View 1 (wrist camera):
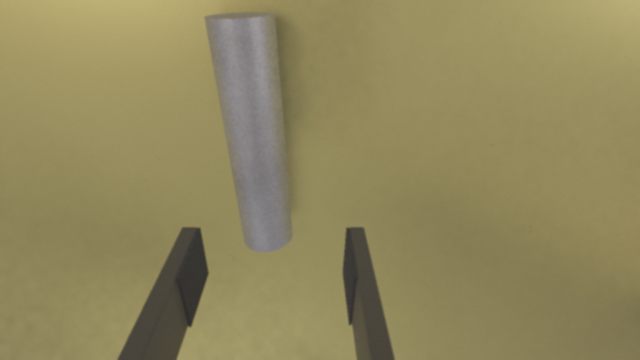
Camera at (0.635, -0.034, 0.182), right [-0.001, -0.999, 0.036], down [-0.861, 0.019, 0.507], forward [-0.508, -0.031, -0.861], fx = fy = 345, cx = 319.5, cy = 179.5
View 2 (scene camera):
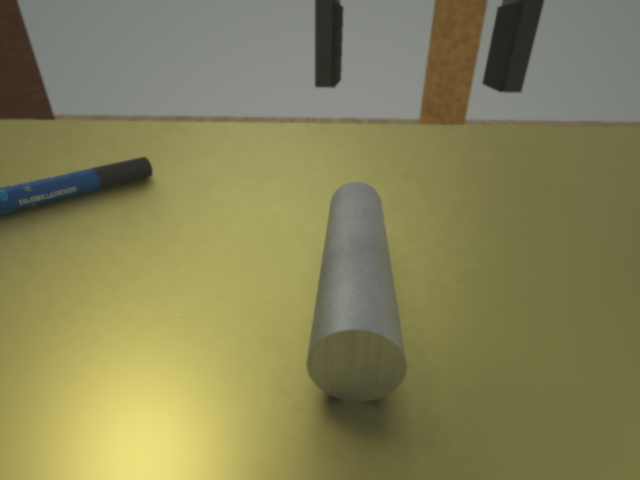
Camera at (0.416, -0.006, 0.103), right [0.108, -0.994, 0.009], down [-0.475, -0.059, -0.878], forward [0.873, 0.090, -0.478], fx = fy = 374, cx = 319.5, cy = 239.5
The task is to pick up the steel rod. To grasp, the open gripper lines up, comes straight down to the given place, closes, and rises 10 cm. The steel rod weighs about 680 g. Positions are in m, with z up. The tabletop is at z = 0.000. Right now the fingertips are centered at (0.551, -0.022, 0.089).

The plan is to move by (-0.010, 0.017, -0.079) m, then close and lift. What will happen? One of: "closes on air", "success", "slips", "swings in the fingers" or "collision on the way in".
success

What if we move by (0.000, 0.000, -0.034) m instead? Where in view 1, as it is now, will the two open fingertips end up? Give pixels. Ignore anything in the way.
(223, 197) and (336, 198)

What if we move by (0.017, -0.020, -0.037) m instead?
(269, 158) and (384, 159)

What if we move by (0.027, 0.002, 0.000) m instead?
(182, 185) and (339, 186)
